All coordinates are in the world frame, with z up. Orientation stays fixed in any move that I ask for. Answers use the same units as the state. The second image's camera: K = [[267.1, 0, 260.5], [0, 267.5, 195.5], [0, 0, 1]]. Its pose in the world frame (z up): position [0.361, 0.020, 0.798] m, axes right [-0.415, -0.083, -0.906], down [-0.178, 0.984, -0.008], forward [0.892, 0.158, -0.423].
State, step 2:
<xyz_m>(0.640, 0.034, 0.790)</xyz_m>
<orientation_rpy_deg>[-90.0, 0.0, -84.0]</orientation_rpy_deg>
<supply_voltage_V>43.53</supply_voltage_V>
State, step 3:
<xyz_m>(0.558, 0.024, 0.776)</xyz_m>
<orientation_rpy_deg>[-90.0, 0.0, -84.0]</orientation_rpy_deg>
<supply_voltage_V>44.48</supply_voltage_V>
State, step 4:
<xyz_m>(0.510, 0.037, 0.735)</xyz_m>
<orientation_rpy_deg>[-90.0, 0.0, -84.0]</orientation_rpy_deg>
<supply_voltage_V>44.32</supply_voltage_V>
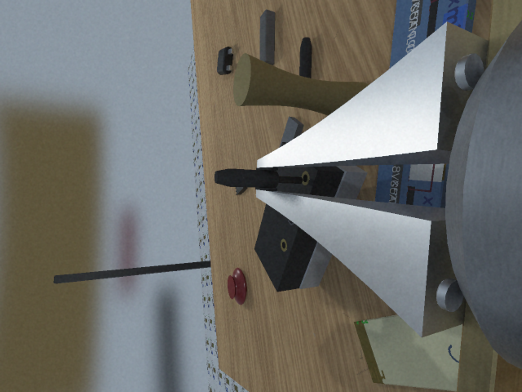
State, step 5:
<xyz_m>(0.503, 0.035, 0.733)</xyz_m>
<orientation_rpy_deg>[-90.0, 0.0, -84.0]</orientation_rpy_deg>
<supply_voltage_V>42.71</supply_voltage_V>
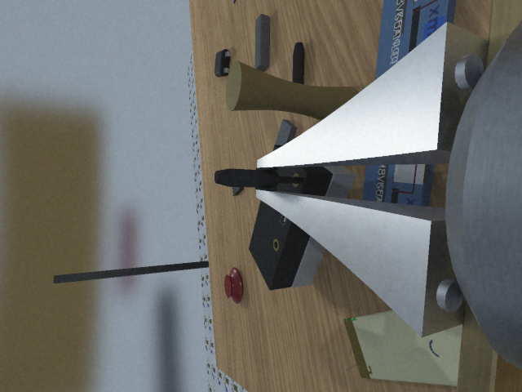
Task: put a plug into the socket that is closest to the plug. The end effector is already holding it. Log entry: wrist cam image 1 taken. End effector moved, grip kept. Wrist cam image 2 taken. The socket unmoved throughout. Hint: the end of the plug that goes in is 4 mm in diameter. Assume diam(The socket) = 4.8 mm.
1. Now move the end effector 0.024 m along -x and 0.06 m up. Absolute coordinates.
(0.479, 0.035, 0.793)
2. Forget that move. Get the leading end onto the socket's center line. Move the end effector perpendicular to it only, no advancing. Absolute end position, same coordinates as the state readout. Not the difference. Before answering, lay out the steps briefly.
Now at (0.503, 0.035, 0.733)
Move by (0.007, 0.001, 0.000)
x: 0.503 + 0.007 = 0.510
y: 0.035 + 0.001 = 0.036
z: 0.733 + 0.000 = 0.733
Answer: (0.510, 0.036, 0.733)
